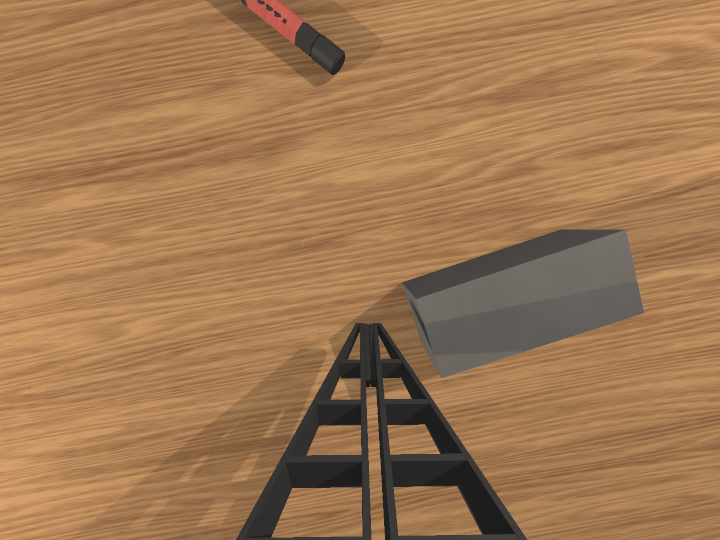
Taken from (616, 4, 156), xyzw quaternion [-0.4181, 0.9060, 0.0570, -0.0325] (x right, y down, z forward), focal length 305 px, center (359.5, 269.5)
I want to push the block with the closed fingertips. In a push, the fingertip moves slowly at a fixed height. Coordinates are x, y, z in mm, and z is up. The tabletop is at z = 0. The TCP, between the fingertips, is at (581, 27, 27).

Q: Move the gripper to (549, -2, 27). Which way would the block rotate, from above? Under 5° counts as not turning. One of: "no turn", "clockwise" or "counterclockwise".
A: counterclockwise

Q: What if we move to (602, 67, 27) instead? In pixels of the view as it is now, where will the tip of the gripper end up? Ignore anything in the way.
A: (269, 349)

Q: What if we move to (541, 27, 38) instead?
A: (432, 407)

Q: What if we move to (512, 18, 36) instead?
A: (489, 439)

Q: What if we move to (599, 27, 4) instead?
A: (343, 286)

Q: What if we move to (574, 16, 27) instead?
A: (396, 322)
